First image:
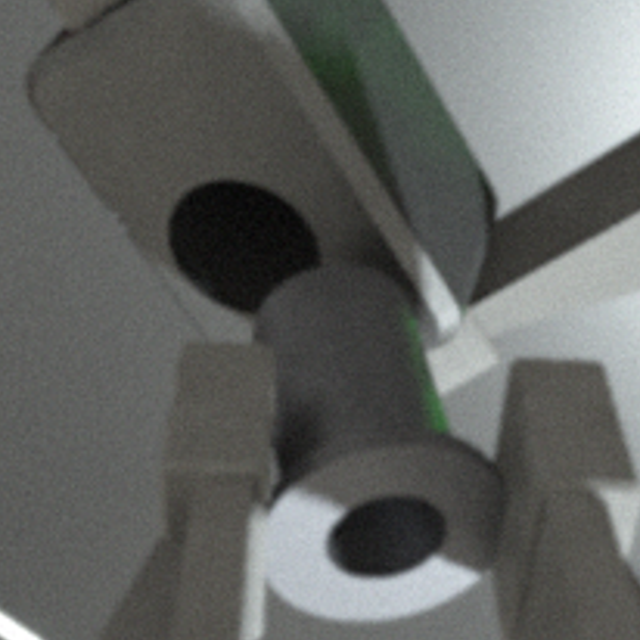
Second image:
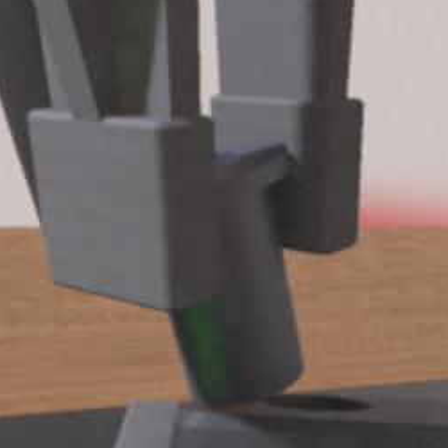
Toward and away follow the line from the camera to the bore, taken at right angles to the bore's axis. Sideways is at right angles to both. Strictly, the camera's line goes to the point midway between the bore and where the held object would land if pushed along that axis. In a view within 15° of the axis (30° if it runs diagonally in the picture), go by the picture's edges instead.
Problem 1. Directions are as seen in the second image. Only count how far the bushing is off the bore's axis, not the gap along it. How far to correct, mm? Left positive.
-9.1 mm

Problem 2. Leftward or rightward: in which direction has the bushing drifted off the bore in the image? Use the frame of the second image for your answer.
Leftward

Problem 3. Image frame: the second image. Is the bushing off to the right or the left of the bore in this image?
The left

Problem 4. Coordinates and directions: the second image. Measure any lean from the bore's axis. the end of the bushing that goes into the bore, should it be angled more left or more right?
left

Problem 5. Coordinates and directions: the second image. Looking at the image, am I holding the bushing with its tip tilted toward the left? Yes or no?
No

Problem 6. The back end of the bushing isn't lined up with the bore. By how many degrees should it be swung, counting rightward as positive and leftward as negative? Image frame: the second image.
+14°

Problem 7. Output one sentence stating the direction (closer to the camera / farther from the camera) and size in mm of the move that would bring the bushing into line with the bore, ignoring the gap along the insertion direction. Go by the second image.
Move it 5.7 mm farther from the camera.

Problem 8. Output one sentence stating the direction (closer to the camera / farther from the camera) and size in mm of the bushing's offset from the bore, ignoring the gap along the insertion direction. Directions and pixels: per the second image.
The bushing is 5.7 mm closer to the camera.

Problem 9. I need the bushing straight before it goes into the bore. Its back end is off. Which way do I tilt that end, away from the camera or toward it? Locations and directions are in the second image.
Away from the camera.
